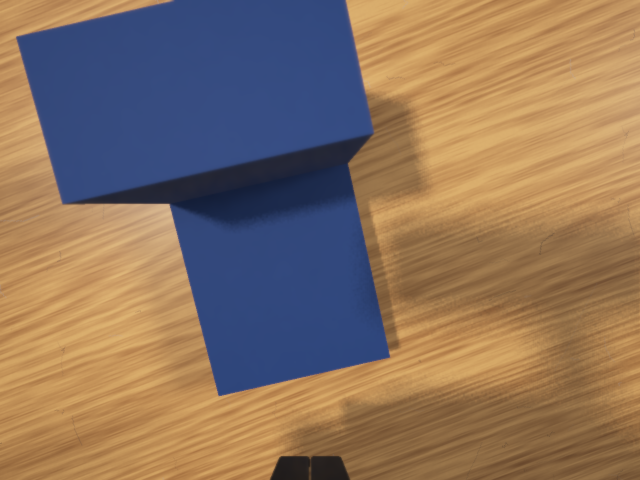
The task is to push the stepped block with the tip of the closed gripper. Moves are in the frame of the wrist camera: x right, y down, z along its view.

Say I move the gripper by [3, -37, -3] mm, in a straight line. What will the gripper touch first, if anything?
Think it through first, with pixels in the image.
Path of the gripper's tip: [310, 467] to [324, 313]
Height above the table: 48 mm to 48 mm
Nothing is in the way.
Answer: Nothing
